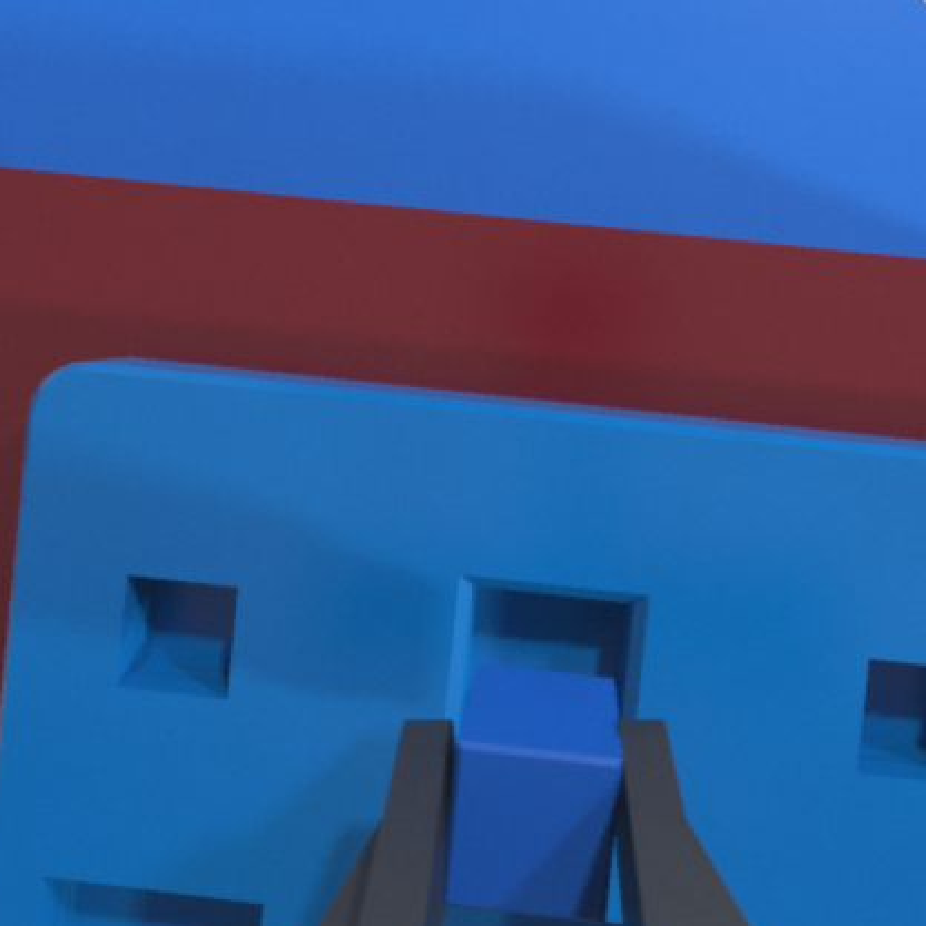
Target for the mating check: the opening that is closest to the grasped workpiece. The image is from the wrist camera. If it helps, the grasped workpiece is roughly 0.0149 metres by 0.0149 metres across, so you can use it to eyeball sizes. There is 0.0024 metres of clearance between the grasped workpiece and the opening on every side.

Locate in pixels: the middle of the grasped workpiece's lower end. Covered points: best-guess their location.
(538, 736)

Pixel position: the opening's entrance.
(544, 679)

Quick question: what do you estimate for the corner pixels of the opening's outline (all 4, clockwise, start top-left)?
(471, 588), (634, 607), (617, 770), (454, 750)

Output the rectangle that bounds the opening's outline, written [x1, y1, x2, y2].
[454, 588, 634, 770]

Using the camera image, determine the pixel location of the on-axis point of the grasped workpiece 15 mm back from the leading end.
(534, 799)

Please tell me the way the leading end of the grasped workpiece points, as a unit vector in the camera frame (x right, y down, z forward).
[0.04, -0.01, 1.00]

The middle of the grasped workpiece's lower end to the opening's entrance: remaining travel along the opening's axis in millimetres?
11.6 mm

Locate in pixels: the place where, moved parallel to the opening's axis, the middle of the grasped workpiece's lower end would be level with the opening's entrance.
(542, 698)

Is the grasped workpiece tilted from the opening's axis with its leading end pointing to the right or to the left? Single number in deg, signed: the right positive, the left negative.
0

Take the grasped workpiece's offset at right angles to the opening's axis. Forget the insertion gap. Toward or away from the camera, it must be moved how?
Toward the camera

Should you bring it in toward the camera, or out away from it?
In toward the camera

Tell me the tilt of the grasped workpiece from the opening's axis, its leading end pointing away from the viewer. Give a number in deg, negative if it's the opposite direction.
0

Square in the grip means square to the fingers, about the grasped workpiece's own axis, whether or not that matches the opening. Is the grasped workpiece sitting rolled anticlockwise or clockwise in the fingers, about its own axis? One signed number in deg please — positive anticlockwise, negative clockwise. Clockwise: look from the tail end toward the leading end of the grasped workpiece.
-6
